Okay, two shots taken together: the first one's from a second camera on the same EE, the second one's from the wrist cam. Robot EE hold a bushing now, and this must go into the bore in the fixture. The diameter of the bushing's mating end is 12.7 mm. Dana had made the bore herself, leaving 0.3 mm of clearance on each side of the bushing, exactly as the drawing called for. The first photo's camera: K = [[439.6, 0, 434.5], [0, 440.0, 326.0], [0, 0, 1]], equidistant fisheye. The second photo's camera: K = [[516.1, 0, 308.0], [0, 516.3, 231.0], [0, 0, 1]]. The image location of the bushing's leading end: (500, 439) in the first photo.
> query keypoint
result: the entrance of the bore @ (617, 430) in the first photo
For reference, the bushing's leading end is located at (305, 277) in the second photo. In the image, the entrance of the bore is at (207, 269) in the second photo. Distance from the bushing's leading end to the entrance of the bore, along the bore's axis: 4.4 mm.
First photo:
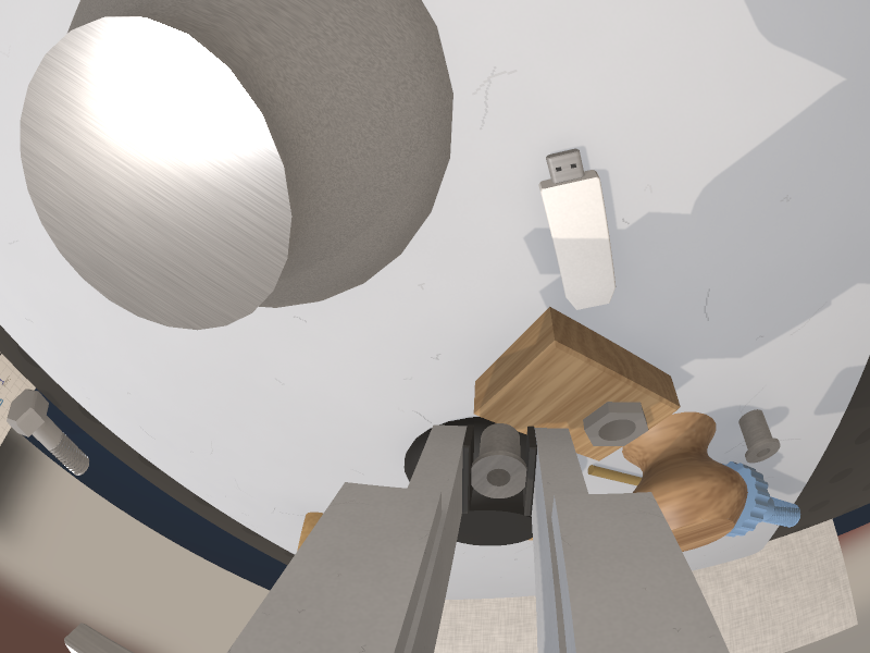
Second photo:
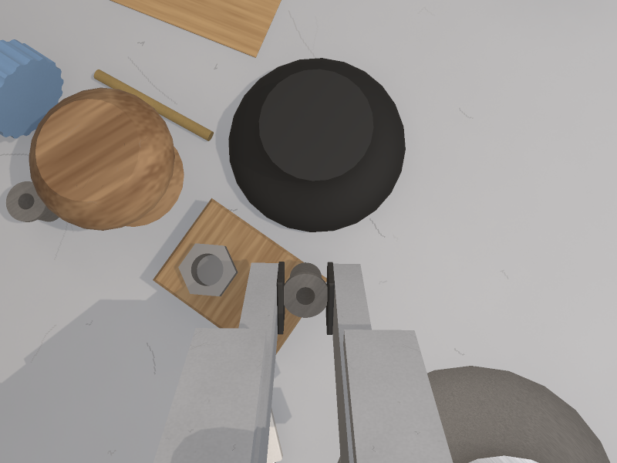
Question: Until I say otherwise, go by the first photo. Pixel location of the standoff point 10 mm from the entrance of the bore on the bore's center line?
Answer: (621, 455)
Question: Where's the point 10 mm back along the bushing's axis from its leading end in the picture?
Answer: (499, 458)
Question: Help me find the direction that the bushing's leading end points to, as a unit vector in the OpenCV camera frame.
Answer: [0.15, -0.37, 0.92]
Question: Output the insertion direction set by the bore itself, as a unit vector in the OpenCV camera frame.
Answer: [0.09, -0.69, 0.72]
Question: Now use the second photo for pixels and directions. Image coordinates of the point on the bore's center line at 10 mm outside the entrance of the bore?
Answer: (201, 268)
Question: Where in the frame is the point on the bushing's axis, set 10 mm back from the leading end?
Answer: (305, 286)
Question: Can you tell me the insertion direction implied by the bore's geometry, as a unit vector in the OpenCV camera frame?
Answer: [0.02, 0.10, 0.99]
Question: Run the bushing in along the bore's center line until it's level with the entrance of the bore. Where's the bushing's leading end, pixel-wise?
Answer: (306, 277)
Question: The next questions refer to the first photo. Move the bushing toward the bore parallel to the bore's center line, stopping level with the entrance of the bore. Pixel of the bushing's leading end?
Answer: (500, 428)
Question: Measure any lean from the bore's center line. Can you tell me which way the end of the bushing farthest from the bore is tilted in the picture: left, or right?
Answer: Right
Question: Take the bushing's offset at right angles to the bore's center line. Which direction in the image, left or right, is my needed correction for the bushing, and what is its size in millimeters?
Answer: Right, 39.3 mm
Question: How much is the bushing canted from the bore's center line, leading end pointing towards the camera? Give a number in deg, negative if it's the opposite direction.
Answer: -21
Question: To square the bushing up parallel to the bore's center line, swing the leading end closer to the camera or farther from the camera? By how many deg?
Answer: 21° closer
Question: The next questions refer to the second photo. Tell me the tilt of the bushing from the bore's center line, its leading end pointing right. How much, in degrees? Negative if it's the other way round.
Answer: -1
